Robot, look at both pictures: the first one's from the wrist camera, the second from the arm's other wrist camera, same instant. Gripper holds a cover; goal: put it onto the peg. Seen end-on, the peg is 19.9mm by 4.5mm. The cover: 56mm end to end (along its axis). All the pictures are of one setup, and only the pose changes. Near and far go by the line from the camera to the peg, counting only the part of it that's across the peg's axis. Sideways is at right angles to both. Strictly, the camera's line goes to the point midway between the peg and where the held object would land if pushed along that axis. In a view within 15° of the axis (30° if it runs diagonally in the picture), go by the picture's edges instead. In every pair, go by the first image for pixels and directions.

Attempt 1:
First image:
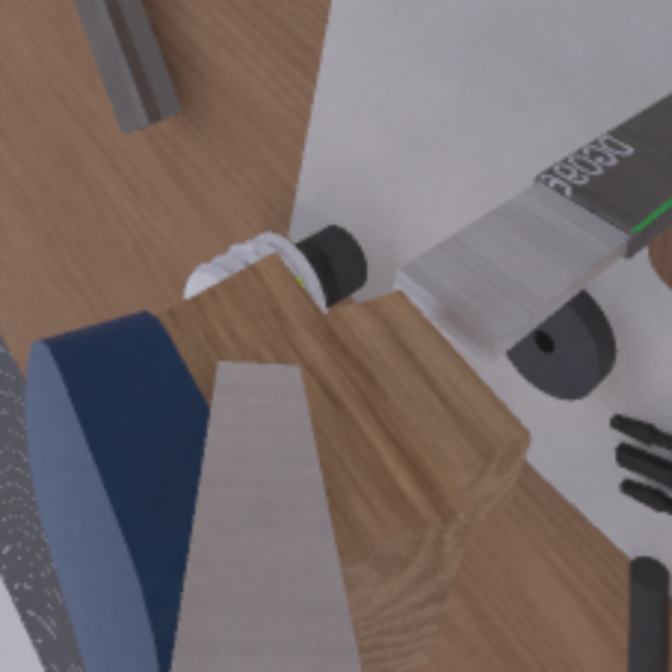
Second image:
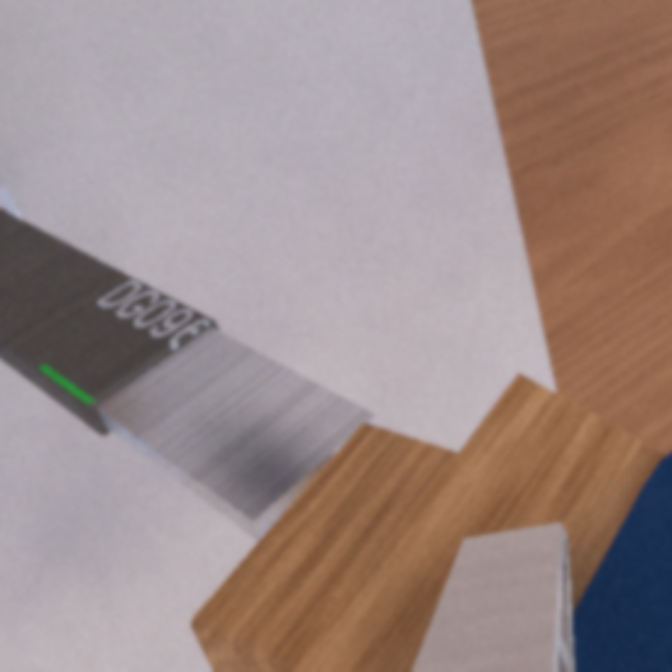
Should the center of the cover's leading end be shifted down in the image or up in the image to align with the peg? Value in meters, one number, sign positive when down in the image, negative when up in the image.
-0.0091
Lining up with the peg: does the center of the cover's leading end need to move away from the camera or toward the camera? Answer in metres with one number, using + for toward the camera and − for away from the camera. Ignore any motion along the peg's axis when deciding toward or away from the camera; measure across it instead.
-0.0026
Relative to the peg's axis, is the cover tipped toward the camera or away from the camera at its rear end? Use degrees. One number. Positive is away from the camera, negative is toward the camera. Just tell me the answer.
2
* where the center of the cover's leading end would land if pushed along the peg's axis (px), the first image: [486, 360]

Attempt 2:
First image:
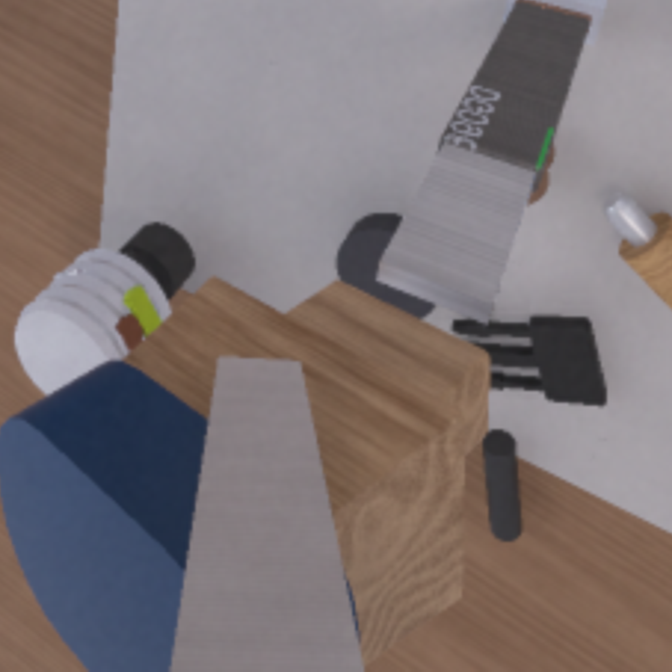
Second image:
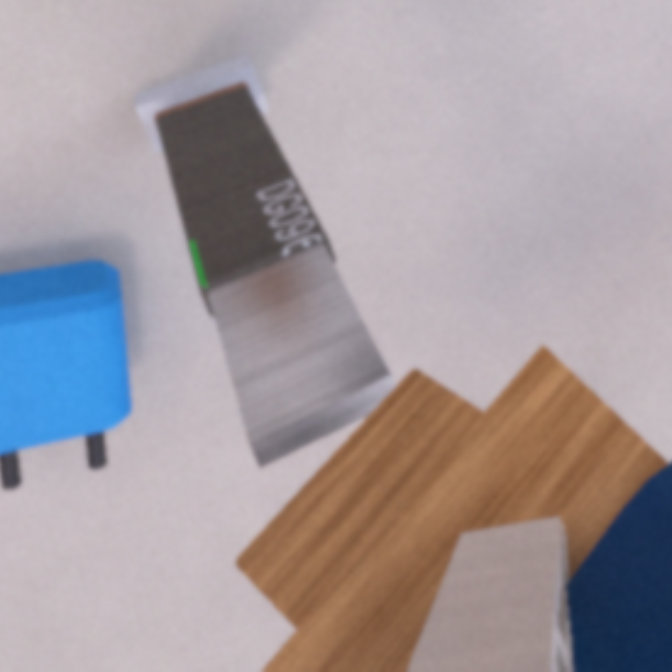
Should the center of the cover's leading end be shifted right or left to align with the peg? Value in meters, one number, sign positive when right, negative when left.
0.0000
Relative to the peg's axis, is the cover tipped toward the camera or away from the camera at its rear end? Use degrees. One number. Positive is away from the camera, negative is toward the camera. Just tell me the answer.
0
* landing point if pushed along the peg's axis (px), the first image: [432, 292]

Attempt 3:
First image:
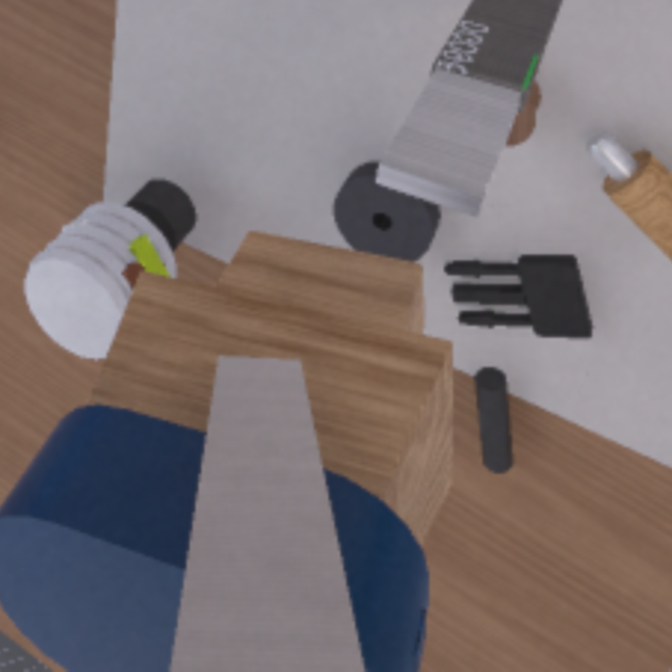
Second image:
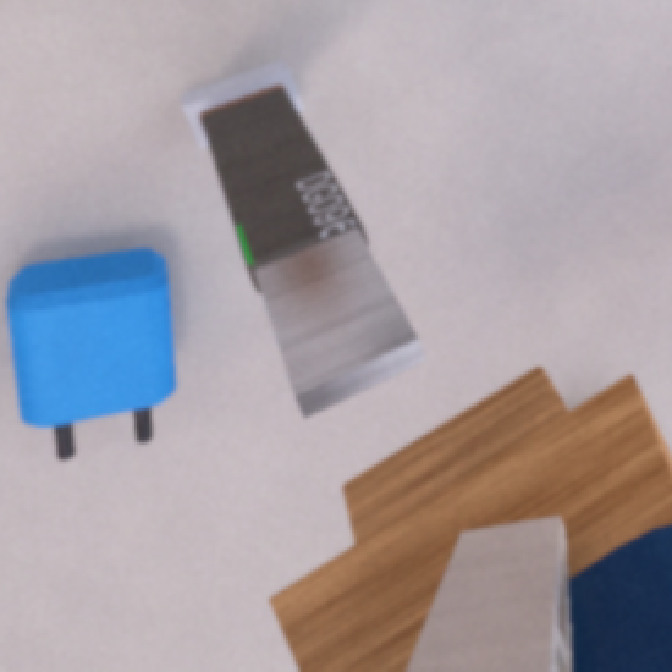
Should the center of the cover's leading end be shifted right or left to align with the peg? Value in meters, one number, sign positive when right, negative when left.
0.0070
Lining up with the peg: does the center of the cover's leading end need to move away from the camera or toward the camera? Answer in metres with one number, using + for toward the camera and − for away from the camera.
0.0031
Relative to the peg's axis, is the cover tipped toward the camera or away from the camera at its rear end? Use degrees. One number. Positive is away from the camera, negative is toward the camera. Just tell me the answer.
2
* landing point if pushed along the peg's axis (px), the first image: [388, 183]

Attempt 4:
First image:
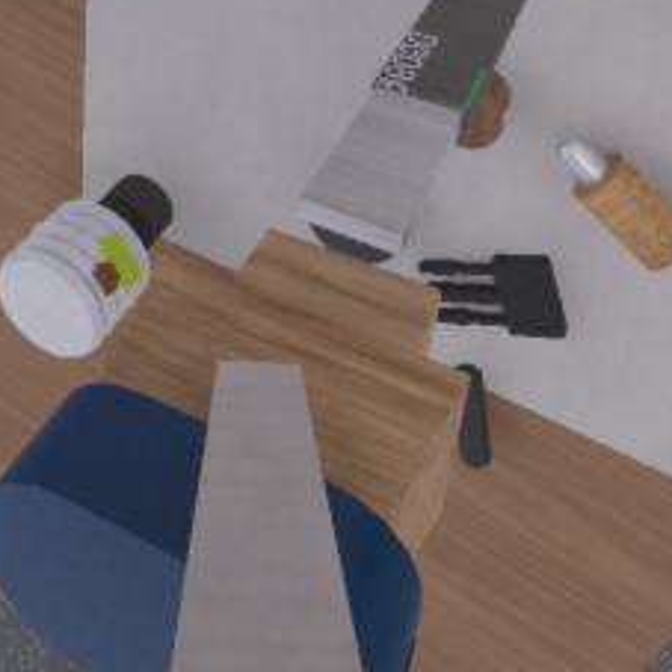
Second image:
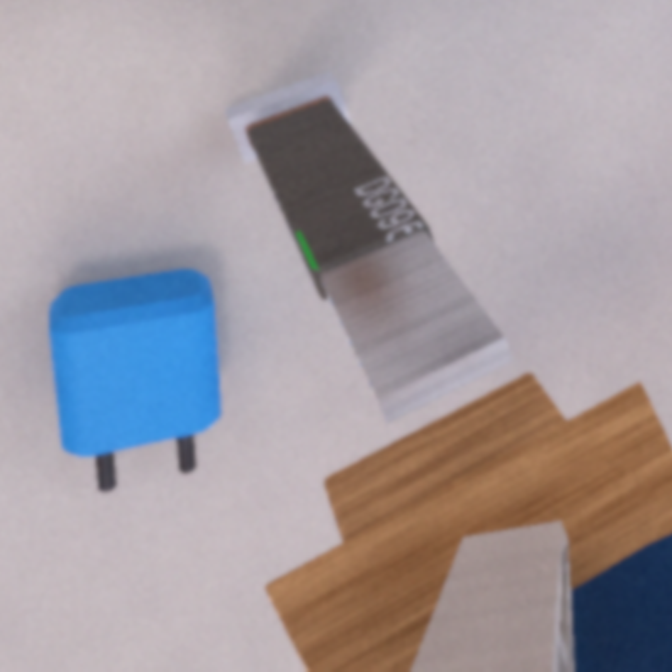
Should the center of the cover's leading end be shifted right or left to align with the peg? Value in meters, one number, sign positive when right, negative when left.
-0.0048
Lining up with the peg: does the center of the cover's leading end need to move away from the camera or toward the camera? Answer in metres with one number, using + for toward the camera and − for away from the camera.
-0.0026
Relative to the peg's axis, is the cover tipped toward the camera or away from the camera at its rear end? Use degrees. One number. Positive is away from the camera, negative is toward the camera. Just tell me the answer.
-2
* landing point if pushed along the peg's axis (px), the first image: [377, 232]

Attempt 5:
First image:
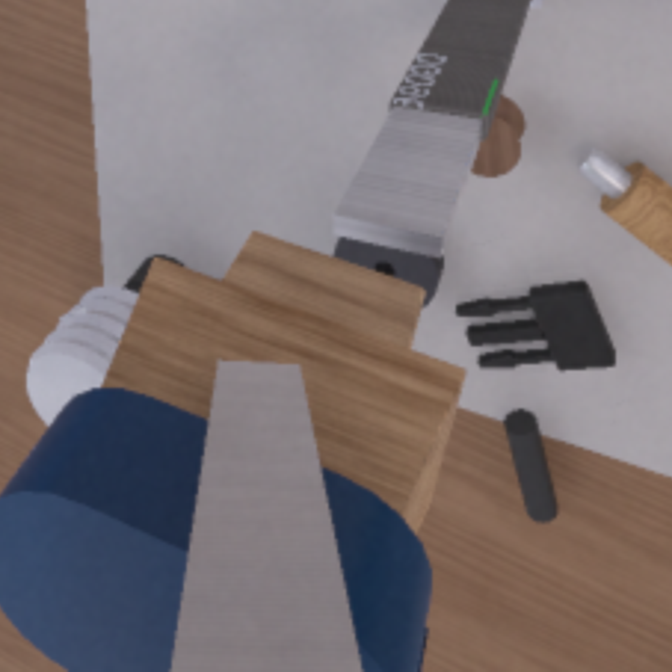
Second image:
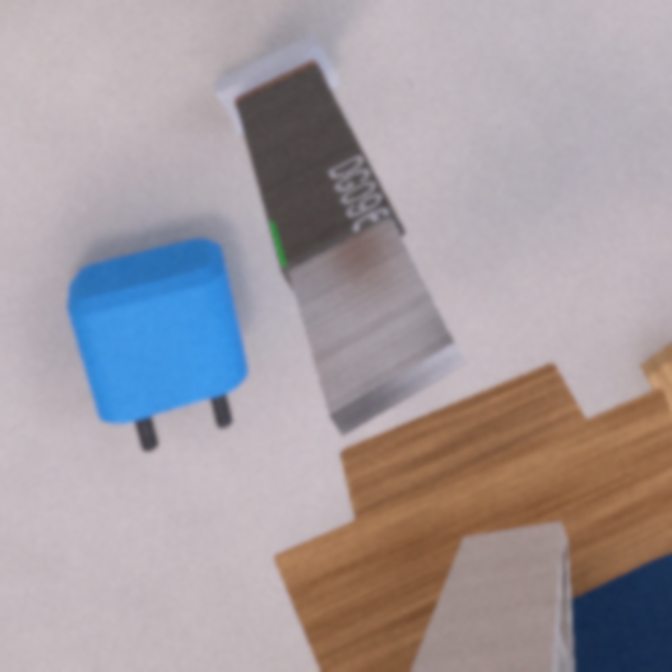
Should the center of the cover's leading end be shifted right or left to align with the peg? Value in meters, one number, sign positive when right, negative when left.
0.0046
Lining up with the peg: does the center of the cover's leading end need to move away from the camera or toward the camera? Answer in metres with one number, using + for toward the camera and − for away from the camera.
0.0015
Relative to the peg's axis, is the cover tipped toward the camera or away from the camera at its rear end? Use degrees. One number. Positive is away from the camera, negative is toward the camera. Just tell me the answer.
-1
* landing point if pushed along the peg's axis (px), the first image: [360, 229]
